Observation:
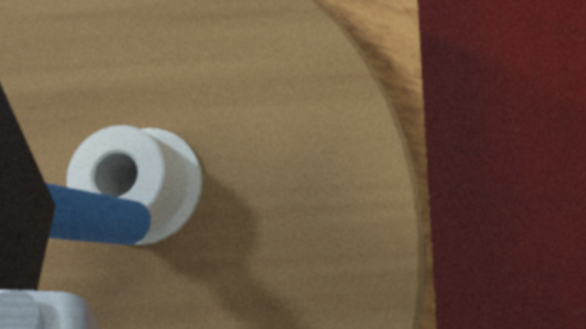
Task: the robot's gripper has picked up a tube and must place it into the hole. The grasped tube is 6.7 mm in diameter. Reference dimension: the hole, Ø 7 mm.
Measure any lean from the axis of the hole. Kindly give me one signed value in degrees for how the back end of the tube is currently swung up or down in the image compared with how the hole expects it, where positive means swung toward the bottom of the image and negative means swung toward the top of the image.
+2°
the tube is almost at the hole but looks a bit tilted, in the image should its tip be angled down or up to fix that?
its tip should be angled down.
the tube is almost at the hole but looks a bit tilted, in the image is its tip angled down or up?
its tip is angled up.
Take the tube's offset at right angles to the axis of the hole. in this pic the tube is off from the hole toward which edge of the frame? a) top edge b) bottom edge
b
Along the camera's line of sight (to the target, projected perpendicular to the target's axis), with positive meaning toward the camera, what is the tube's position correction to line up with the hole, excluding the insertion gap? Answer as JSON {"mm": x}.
{"mm": -5.3}
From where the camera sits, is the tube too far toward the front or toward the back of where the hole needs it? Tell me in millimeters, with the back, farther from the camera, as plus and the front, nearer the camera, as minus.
-5.3 mm
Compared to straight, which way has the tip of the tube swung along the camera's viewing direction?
Toward the camera
